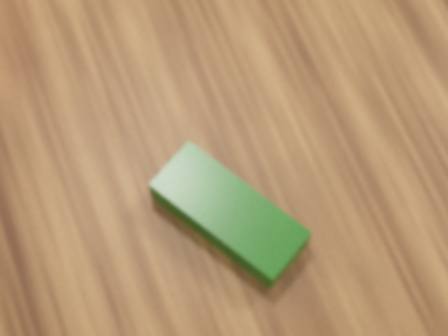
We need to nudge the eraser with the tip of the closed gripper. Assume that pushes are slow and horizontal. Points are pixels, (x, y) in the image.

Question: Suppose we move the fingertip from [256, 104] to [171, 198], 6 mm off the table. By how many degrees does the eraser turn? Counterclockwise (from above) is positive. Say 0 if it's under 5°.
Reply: 46
